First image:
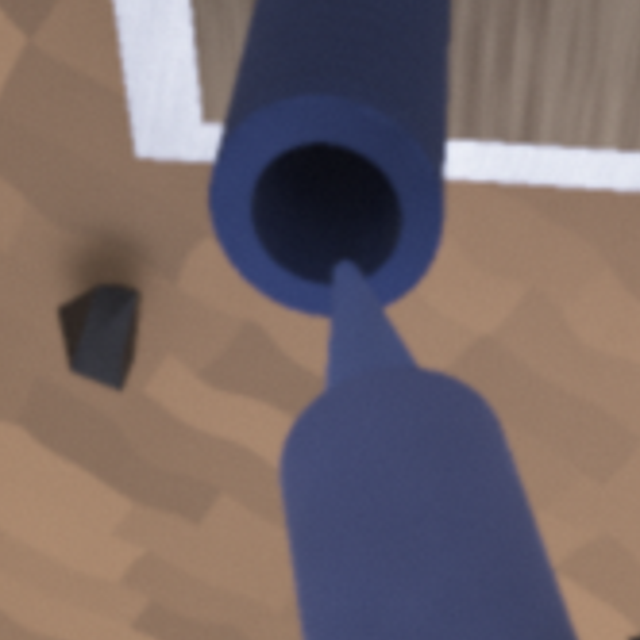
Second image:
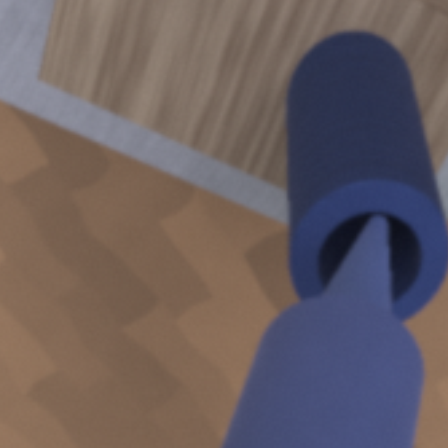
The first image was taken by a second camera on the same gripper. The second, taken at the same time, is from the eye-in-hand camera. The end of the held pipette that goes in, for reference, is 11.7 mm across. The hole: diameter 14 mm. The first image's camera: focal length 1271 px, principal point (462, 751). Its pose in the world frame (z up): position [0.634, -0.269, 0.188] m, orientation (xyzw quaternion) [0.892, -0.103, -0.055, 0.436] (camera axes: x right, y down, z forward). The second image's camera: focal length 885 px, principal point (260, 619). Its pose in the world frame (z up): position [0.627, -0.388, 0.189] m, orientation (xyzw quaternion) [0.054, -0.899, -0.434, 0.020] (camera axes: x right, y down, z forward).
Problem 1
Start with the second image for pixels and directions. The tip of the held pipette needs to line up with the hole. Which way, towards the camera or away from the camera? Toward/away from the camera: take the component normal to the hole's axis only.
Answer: Away
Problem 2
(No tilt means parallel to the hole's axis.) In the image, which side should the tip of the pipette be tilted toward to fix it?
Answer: Left
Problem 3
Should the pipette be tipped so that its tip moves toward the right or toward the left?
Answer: Its tip should move toward the left.
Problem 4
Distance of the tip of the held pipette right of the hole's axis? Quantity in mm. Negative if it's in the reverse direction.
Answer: +1.7
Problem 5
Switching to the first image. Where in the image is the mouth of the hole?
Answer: (326, 217)
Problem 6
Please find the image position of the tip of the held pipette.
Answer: (345, 272)
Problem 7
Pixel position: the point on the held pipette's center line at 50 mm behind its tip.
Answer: (431, 619)
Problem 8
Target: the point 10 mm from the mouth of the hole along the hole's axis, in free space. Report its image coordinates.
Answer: (318, 277)
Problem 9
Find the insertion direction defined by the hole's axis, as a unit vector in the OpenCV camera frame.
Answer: [0.01, -0.79, 0.61]
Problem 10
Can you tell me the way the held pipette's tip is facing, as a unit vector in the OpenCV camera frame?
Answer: [-0.18, -0.73, 0.66]
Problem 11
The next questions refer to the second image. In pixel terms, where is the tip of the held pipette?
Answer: (378, 224)
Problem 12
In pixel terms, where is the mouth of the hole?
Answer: (369, 262)
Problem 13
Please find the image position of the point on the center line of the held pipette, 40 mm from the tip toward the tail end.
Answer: (326, 418)
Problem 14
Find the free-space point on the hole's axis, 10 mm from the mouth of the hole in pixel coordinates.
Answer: (374, 304)
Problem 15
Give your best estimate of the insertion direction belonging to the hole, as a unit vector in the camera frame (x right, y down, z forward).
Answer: [0.01, -0.78, 0.62]
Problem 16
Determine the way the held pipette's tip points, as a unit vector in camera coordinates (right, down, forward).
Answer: [0.21, -0.77, 0.61]
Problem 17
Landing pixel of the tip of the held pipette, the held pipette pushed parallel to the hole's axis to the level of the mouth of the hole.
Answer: (377, 222)
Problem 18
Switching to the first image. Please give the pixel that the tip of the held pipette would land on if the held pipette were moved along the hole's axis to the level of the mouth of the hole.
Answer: (346, 270)
